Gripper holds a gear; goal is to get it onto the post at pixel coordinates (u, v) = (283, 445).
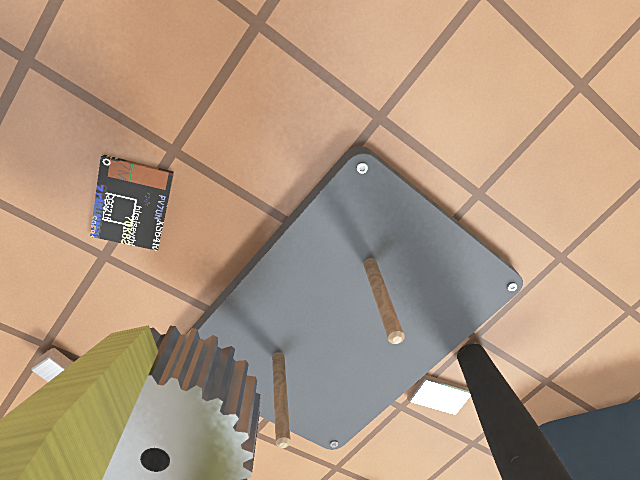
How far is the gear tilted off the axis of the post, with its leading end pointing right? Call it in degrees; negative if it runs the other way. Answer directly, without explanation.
5.4

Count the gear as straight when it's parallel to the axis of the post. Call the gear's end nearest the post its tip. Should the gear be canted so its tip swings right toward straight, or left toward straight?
Left

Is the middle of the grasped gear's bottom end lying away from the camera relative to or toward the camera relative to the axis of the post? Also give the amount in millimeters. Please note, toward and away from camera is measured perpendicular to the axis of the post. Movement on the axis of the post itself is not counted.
Toward, 33.2 mm

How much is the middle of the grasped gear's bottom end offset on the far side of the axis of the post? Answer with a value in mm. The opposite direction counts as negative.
-33.2

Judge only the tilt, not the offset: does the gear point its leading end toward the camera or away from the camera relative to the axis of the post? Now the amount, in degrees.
Away, 10.4°

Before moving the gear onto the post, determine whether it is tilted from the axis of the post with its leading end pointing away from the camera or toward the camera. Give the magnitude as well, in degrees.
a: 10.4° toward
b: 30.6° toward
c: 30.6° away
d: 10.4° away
d
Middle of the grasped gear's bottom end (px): (177, 400)
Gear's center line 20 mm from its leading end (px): (159, 448)
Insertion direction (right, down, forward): [-0.11, -0.49, 0.87]
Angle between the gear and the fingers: 0.0°
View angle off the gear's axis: 37.2°
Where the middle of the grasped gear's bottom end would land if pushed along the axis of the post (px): (182, 371)
